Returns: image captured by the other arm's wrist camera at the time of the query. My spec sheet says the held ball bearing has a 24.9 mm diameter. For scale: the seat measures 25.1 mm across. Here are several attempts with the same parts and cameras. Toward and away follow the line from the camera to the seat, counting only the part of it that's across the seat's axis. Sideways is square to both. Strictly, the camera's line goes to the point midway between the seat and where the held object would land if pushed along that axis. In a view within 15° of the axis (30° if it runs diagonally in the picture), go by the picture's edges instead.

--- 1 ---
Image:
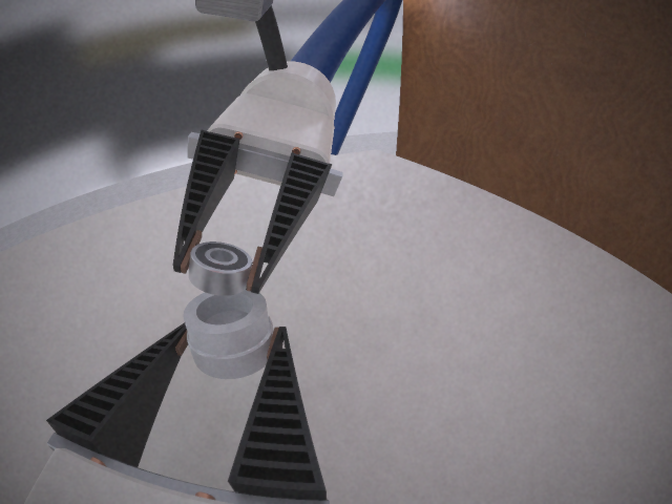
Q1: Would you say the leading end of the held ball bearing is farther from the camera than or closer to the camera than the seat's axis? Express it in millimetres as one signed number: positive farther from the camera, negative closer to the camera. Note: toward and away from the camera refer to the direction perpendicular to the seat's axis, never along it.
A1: -0.1
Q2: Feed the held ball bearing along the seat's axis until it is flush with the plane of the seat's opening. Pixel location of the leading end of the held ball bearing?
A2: (224, 307)

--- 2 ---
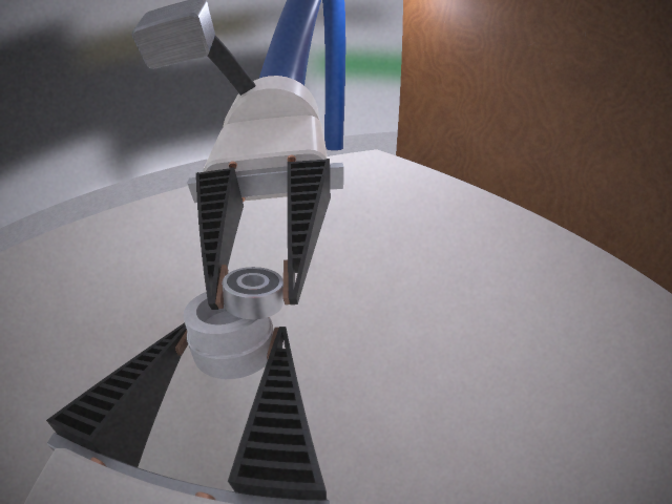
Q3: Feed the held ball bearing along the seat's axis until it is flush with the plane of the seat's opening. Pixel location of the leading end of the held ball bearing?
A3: (254, 307)

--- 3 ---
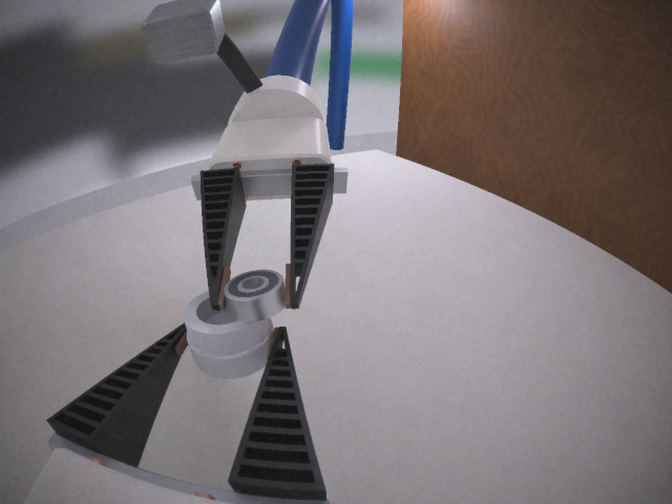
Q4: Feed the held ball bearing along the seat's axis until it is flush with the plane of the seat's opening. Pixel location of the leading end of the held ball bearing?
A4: (258, 306)

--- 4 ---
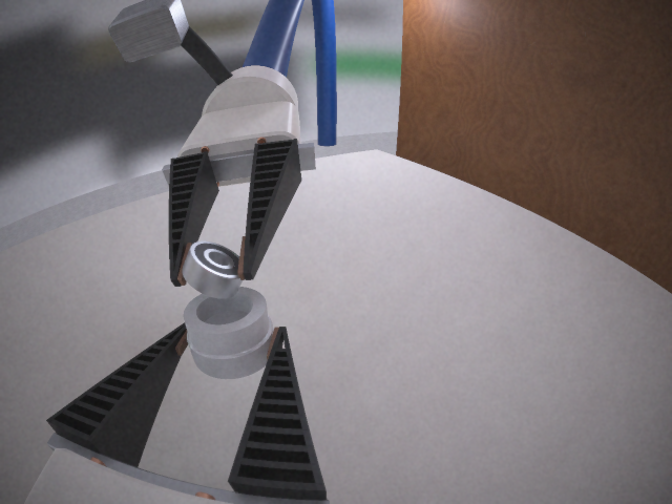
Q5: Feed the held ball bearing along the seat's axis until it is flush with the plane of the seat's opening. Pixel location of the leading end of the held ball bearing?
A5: (216, 307)

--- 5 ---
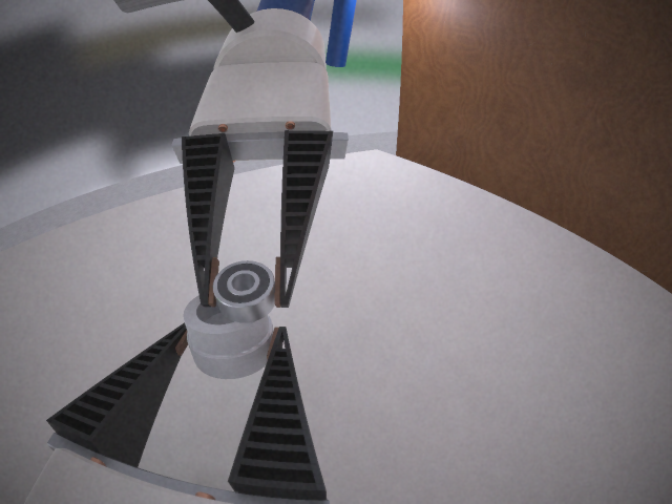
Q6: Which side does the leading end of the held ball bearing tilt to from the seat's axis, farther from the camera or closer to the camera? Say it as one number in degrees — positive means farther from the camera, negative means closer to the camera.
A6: 18.5
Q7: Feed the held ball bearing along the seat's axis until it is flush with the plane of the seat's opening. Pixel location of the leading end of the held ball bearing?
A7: (248, 306)

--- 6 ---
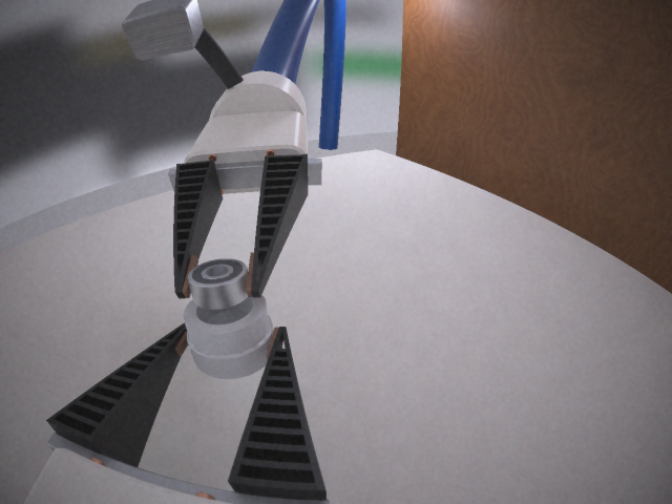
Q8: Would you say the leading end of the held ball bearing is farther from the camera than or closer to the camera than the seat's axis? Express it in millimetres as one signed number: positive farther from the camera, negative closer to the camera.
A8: 0.0
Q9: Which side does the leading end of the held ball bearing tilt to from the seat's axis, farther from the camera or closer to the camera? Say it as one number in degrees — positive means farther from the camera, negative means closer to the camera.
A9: 0.0
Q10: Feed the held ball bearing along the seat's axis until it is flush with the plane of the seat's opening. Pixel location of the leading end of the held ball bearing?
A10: (224, 307)

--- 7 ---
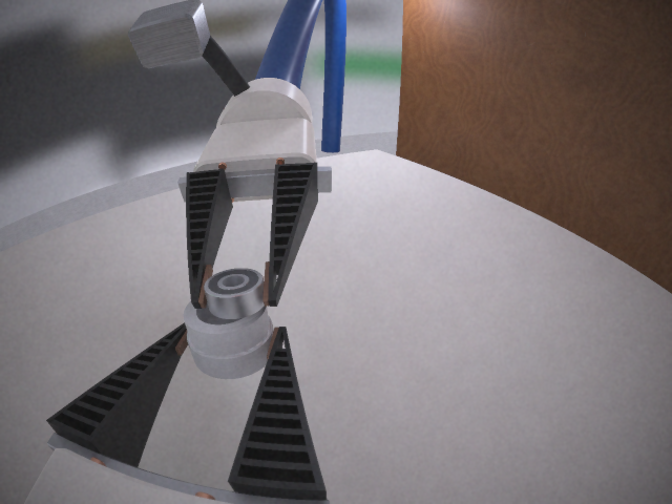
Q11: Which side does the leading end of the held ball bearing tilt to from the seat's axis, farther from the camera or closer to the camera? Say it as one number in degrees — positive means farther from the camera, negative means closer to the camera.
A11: -0.6
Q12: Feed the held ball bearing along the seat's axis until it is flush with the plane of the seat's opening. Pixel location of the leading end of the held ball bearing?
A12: (238, 306)

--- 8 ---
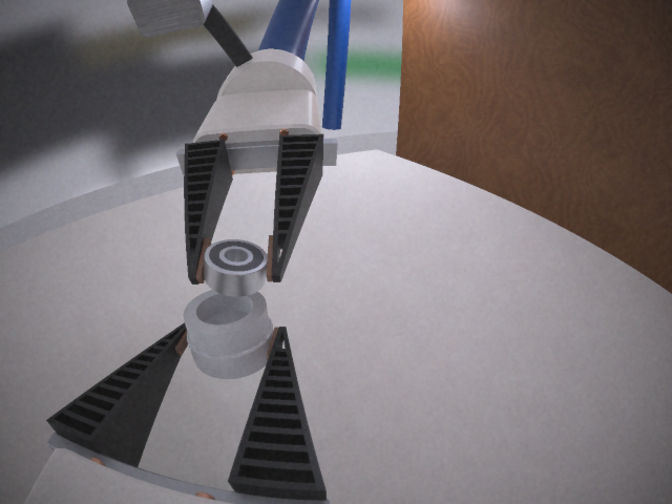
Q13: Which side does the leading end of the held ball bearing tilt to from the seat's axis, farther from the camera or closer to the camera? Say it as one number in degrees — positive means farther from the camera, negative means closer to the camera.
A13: 11.1
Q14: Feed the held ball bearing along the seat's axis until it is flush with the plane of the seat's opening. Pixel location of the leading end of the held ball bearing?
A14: (240, 307)
